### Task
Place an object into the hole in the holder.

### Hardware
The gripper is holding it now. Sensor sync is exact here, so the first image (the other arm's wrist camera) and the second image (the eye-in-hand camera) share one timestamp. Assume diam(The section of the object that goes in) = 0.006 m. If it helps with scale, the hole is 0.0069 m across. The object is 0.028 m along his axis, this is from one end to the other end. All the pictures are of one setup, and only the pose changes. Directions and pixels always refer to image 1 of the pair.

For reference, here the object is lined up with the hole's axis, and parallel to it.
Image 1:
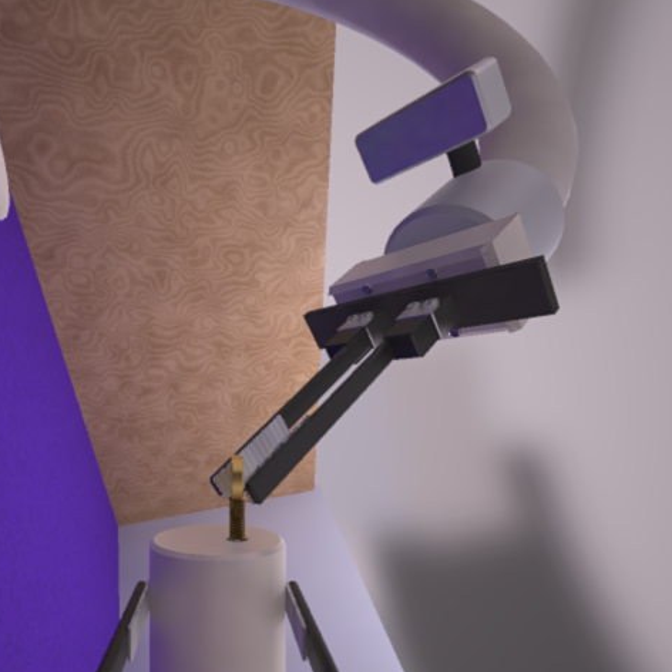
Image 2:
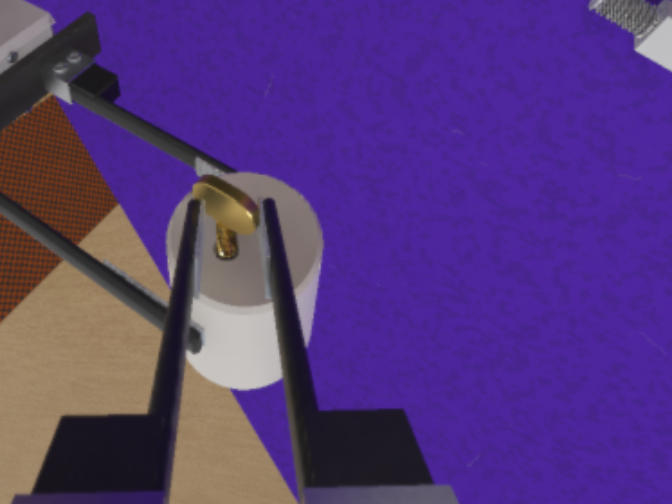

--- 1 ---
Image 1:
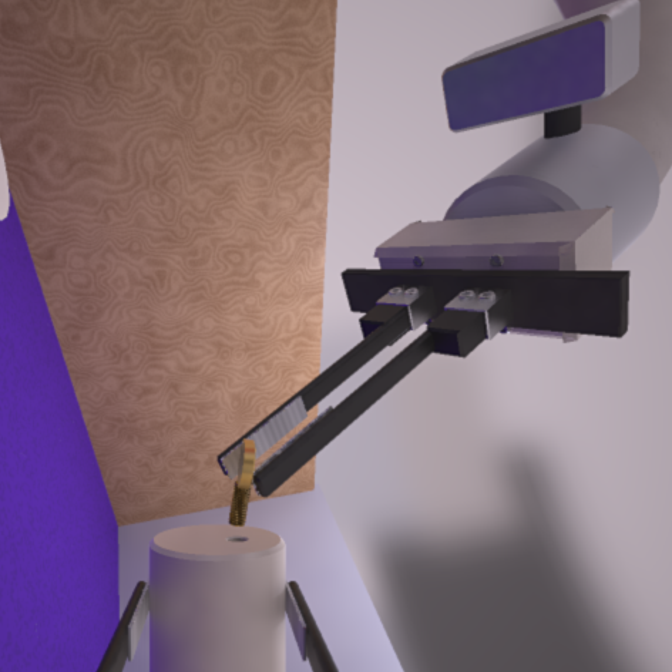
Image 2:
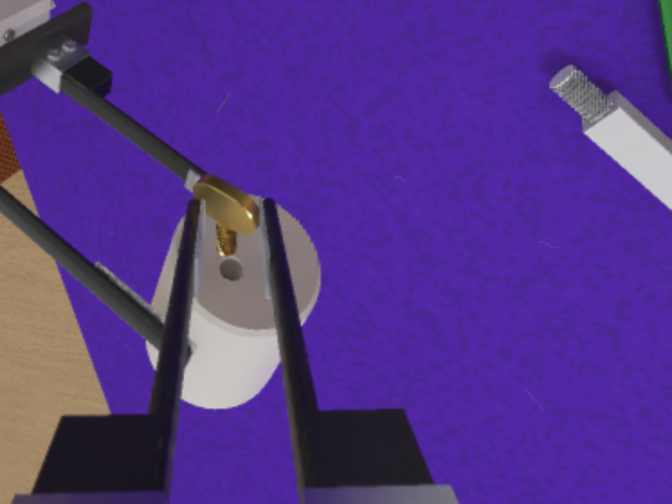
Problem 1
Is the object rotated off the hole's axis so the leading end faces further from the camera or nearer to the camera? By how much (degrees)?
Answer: 10.8° further
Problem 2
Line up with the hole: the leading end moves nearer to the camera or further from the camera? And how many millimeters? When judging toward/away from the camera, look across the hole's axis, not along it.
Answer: 3.8 mm further
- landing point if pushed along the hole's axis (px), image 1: (236, 541)

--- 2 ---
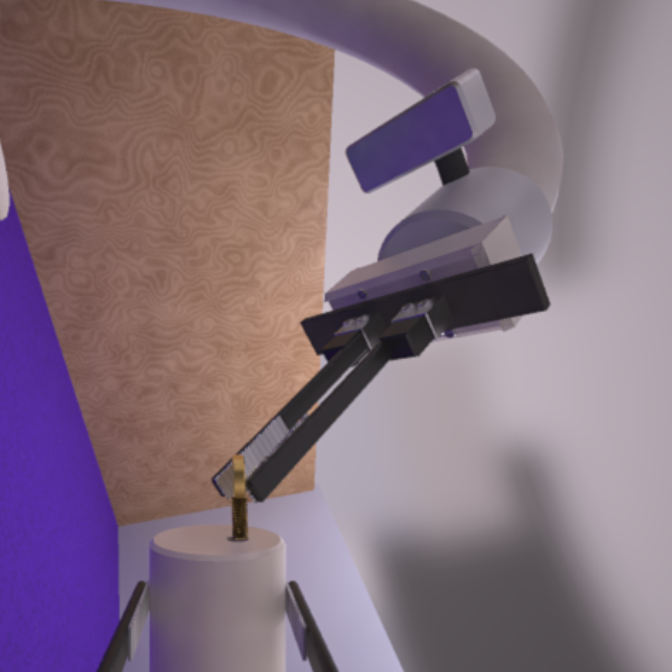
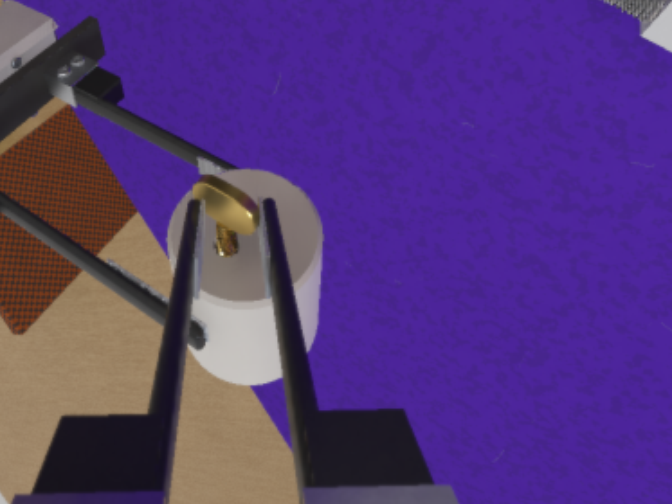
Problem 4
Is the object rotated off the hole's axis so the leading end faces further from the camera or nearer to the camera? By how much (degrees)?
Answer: 2.1° nearer
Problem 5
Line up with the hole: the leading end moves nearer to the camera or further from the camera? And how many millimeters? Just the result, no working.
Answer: 0.8 mm nearer
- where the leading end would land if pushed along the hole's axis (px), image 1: (240, 538)

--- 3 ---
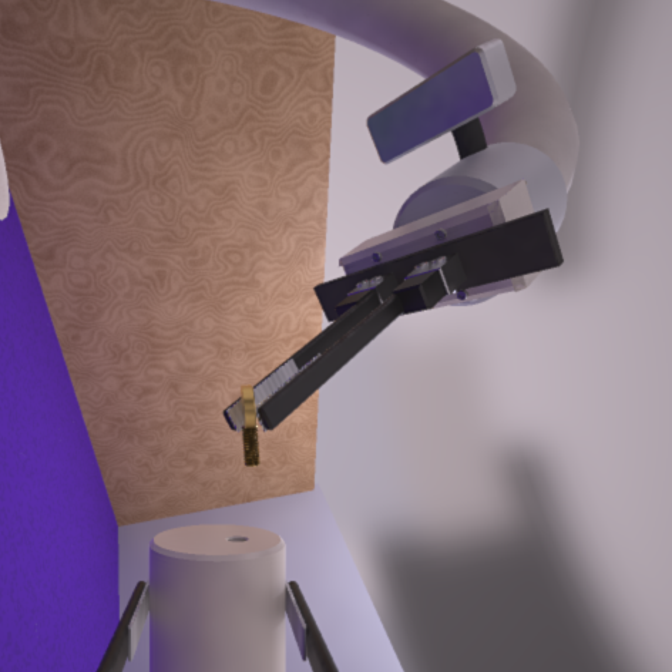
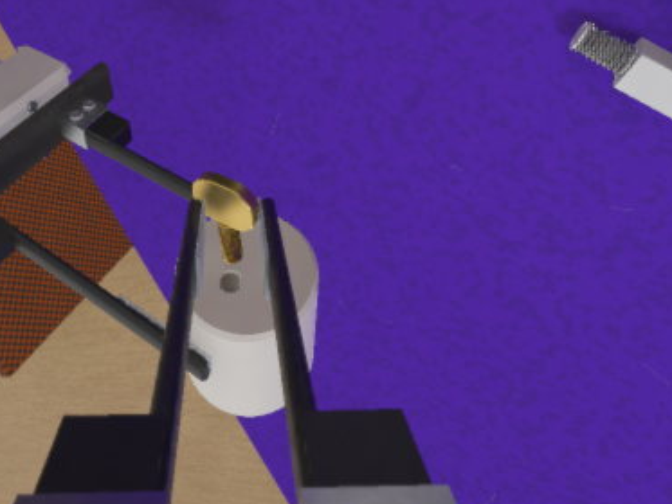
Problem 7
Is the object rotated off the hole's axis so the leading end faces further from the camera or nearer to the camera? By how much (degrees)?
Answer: 7.7° further
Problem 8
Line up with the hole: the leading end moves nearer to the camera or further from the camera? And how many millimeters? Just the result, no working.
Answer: 6.1 mm nearer
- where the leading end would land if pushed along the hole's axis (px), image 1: (252, 534)

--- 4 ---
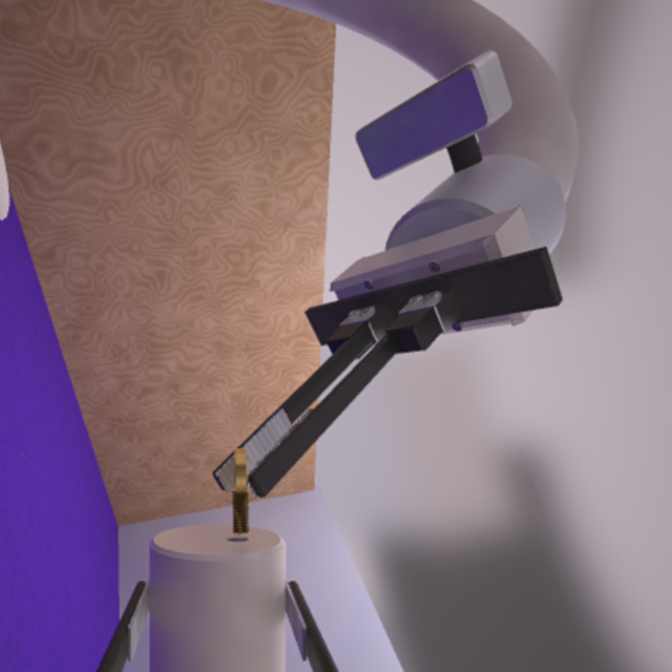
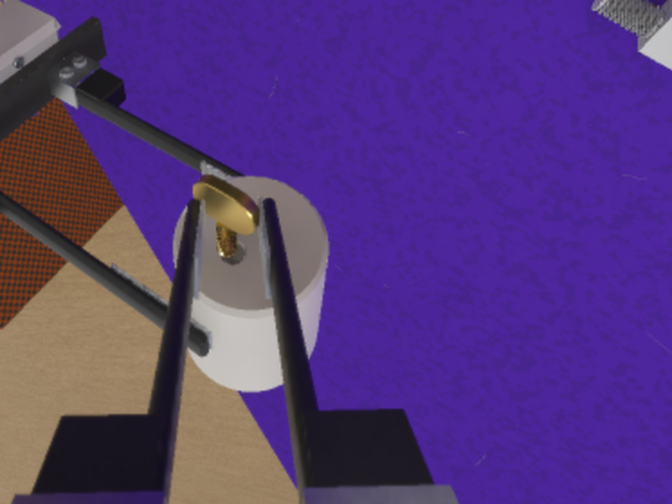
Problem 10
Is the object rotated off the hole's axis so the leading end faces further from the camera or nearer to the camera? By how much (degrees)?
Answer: 0.4° nearer
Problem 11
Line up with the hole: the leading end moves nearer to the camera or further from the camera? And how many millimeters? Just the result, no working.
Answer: 1.4 mm further
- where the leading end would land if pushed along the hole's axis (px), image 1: (240, 539)
